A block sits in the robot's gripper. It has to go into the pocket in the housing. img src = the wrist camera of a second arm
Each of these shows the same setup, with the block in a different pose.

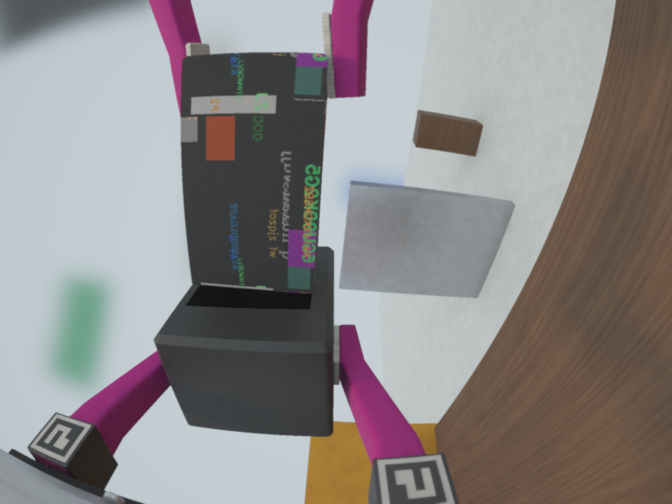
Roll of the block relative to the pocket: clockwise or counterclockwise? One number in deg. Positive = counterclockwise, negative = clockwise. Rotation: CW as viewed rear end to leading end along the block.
1
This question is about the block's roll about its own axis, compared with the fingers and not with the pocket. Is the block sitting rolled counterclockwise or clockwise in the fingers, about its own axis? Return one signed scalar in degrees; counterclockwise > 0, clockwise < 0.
17
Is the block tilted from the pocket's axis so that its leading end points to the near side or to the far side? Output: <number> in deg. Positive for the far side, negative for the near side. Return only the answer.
1
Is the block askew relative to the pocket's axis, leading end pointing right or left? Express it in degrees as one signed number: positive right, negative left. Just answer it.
-4
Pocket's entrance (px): [257, 277]

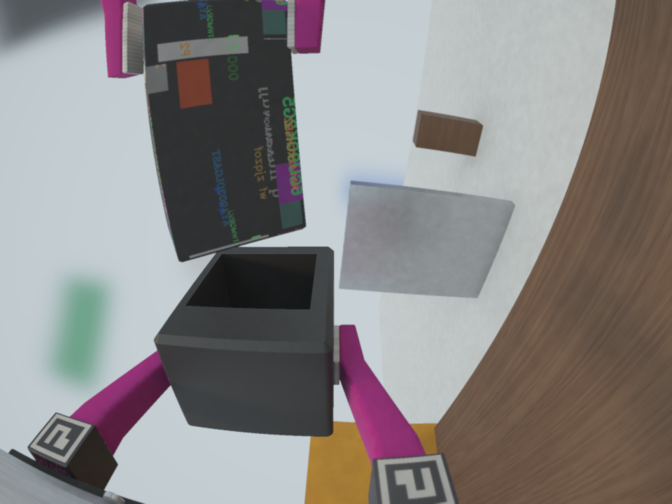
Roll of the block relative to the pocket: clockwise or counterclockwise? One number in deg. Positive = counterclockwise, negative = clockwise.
32
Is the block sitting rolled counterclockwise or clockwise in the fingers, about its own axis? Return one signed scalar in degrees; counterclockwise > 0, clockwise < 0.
32
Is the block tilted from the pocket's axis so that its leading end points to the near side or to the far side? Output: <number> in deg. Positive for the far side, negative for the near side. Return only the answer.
-1
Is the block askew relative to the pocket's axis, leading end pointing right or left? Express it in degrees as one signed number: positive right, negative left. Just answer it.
3
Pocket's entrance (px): [257, 277]

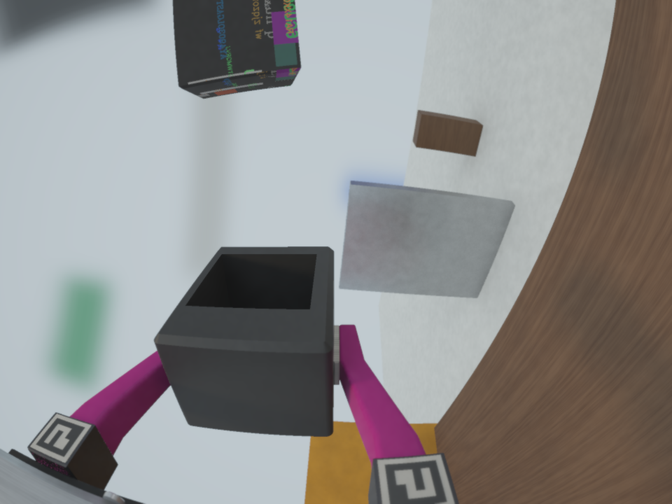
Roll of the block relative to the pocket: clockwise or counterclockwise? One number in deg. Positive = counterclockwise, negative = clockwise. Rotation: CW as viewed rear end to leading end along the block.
11
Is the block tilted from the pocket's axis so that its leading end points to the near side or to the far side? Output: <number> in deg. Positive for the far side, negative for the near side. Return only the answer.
-3
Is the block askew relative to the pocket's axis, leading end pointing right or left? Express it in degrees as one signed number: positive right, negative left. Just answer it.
5
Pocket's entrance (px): [257, 277]

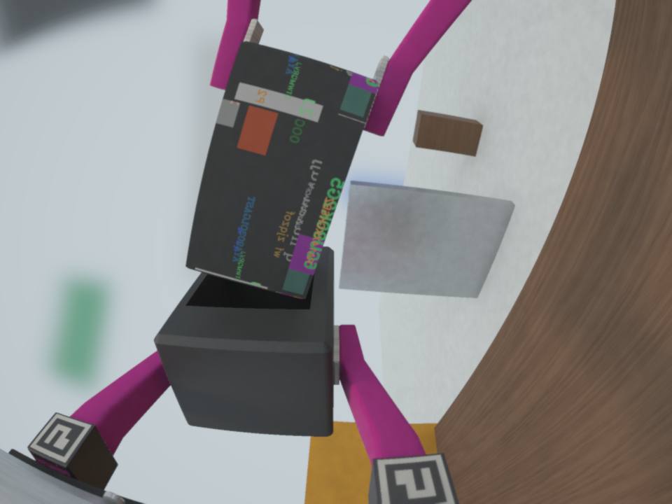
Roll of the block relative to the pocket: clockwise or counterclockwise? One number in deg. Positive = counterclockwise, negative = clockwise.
5
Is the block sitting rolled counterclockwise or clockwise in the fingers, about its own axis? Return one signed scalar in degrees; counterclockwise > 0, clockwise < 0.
5
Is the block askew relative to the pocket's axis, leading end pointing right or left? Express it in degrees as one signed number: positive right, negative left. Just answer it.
-19
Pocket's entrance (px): [257, 277]

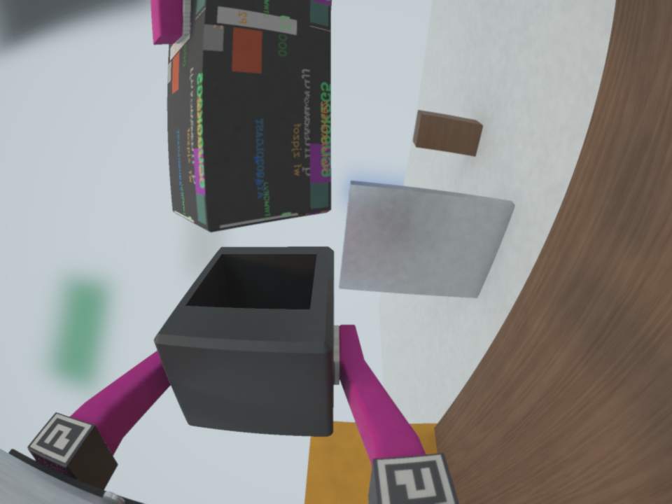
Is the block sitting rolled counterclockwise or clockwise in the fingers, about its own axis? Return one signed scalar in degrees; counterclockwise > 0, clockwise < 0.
0
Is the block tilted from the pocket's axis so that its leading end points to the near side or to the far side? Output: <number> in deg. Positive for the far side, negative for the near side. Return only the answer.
-6
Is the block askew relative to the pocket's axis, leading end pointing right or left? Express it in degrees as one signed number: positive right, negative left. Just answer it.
-2
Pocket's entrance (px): [257, 277]

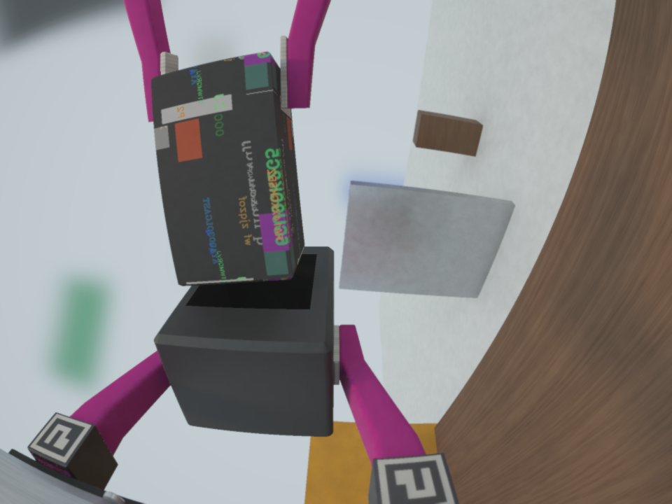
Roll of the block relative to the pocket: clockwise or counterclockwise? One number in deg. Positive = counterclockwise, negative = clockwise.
0
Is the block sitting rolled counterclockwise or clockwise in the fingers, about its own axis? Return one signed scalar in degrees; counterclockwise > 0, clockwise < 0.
0
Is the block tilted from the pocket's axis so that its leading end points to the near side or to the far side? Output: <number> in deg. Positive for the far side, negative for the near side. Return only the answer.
-9
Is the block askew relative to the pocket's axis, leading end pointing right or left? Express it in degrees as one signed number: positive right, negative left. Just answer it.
2
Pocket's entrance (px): [257, 277]

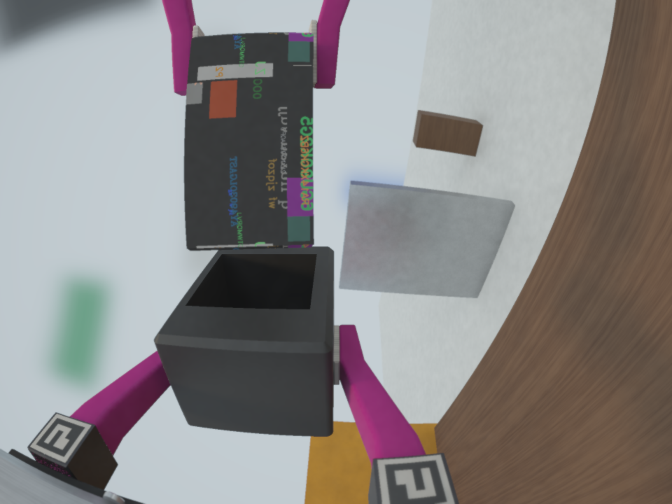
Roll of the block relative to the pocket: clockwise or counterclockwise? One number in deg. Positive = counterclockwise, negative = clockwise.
9
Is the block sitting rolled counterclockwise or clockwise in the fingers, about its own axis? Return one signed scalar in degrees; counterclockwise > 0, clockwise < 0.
0
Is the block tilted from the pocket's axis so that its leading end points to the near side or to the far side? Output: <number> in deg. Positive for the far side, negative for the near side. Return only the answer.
-15
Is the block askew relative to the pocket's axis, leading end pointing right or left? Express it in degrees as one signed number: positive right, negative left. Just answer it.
-3
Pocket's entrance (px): [257, 277]

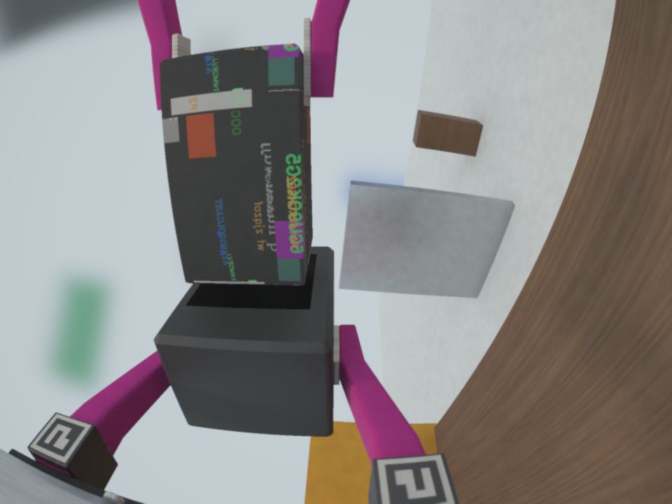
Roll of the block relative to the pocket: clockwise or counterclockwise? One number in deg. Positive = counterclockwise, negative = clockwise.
0
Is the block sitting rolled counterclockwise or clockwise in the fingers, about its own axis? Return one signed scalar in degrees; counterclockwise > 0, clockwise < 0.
0
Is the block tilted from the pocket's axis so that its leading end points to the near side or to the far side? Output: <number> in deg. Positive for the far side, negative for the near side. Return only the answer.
0
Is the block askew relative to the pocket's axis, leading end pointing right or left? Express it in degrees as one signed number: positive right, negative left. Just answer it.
0
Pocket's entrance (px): [257, 277]
